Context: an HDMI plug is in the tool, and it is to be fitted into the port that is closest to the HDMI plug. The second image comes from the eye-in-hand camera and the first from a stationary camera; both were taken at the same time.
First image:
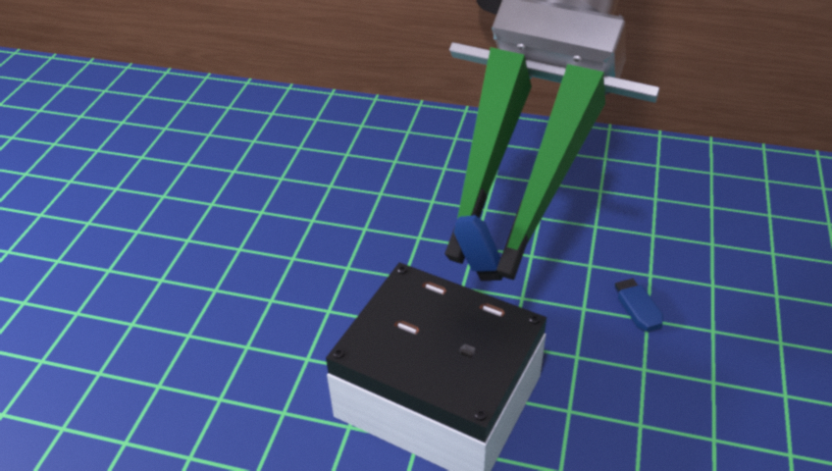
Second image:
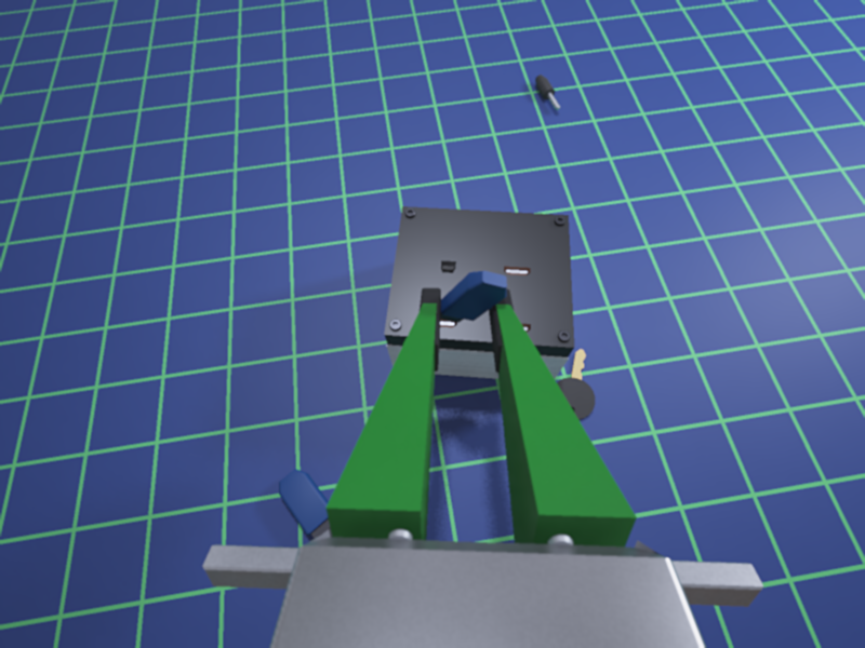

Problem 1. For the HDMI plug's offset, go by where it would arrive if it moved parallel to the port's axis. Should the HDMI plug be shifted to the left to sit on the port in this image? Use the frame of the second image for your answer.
Yes
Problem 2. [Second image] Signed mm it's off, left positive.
-3 mm
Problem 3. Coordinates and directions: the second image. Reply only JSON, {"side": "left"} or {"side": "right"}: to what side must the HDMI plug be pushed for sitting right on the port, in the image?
{"side": "left"}
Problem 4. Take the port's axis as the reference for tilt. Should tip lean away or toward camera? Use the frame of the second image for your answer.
toward
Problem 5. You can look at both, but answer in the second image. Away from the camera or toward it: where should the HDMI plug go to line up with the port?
Away from it
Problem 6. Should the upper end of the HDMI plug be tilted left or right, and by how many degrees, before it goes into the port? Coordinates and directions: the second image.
Left, 24.8 degrees
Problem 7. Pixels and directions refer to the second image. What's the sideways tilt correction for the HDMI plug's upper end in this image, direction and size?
Left, 24.8°
